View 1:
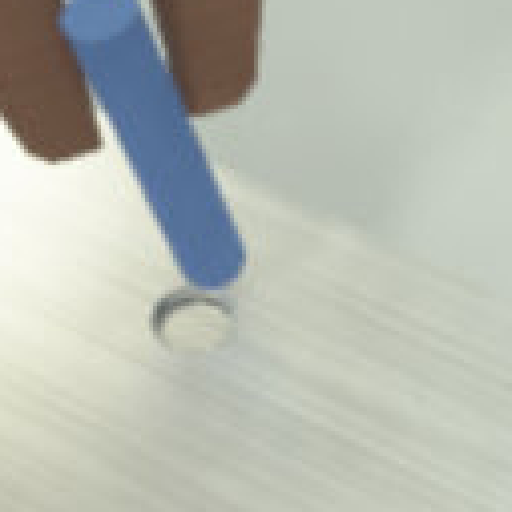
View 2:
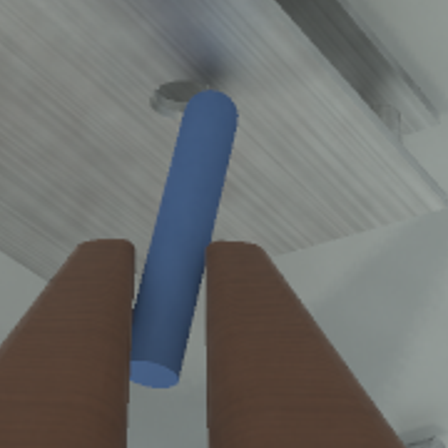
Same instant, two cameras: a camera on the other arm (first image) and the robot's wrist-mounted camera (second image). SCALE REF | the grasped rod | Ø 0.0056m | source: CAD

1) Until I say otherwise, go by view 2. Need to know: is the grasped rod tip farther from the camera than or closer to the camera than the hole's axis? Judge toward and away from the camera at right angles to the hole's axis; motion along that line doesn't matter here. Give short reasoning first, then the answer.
View 2: leading end at (216, 96), hole at (183, 100)
View 1: leading end at (219, 275), hole at (195, 318)
Let g be the gap along the axis, d the offset away from view 2's camera, and s the offset to the right in view 2
s ≈ 3.3 mm
In view 2 it looks -0.5 mm out along the axis: 0.82 g + 0.58 d - 0.01 s = -0.5
In view 1 it looks 3.2 mm out along the axis: 0.64 g - 0.73 d + 0.22 s = 3.2
Solving: g = 1.1 mm, d = -2.4 mm
Answer: closer
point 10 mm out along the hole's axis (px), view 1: (183, 236)
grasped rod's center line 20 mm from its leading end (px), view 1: (148, 119)
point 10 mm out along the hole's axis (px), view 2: (182, 182)
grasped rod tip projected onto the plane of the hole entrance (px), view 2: (216, 87)
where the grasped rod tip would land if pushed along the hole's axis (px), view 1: (221, 283)
